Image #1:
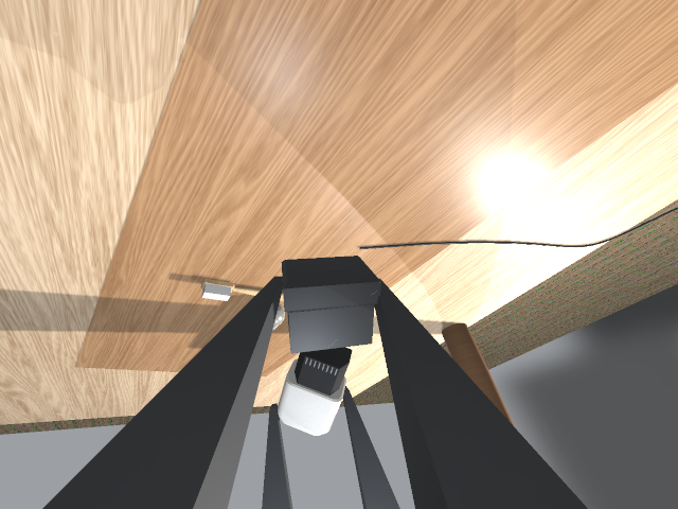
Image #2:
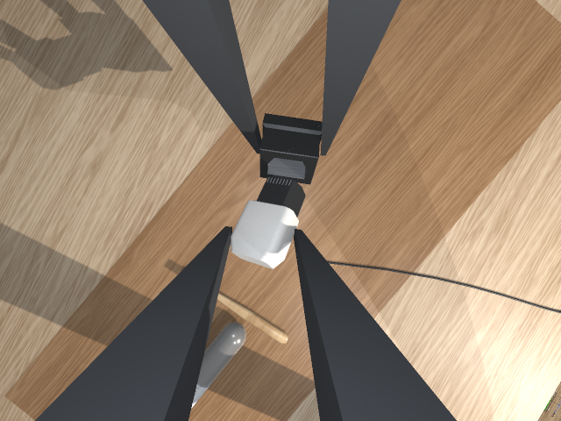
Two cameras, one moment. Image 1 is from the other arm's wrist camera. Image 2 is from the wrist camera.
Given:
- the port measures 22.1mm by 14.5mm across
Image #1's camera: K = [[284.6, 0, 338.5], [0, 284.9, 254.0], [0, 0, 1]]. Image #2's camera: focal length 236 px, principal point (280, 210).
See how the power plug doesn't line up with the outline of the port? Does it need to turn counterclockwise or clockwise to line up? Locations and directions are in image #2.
clockwise

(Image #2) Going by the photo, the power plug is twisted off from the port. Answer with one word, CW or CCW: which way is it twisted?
CCW

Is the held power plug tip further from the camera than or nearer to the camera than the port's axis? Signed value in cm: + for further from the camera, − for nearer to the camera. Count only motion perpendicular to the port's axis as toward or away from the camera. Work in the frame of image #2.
+0.17

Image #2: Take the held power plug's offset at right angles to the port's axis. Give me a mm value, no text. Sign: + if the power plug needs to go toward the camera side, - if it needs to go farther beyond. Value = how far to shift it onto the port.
1.7

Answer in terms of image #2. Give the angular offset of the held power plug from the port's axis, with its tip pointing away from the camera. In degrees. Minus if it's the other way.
-8

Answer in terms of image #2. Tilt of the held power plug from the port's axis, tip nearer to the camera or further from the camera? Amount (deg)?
8° nearer
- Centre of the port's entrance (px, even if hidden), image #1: (327, 331)
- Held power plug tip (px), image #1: (326, 351)
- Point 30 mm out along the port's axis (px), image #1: (327, 389)
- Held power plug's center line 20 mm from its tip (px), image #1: (315, 383)
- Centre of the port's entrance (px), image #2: (287, 168)
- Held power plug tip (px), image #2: (284, 185)
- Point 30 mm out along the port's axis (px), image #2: (280, 213)
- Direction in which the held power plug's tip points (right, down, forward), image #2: [0.36, -0.85, 0.37]
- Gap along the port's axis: 1.08 cm
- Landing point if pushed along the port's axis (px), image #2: (286, 170)
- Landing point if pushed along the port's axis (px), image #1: (326, 329)
